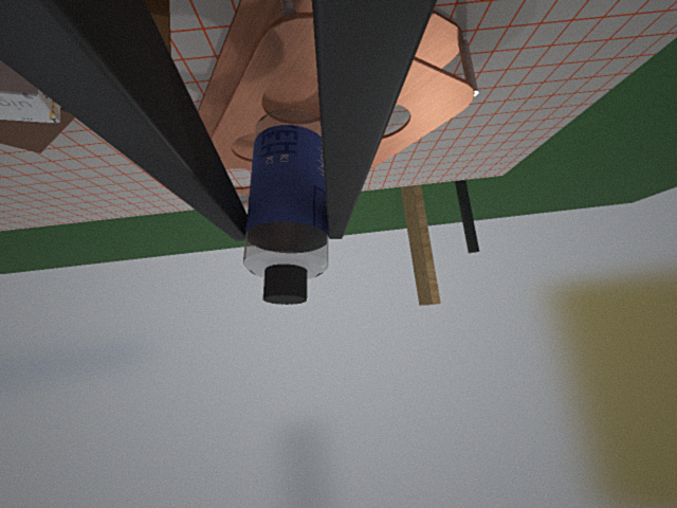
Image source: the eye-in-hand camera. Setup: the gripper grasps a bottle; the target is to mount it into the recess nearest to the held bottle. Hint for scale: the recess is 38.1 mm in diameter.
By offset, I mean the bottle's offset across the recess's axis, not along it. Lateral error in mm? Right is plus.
-5.7 mm
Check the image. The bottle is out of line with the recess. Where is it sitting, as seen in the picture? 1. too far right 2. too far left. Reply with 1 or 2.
2
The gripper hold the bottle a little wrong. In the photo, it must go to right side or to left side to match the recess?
Right side
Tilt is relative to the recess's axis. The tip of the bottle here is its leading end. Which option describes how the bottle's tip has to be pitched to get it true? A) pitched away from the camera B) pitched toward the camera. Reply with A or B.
B
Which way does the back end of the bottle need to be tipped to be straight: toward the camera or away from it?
The back end needs to be tipped away from the camera.
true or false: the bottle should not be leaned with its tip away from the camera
true
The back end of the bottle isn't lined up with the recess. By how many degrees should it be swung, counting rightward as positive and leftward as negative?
+6.6°
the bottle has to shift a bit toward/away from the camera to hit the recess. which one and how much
away, 4.7 mm
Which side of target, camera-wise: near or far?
Near.
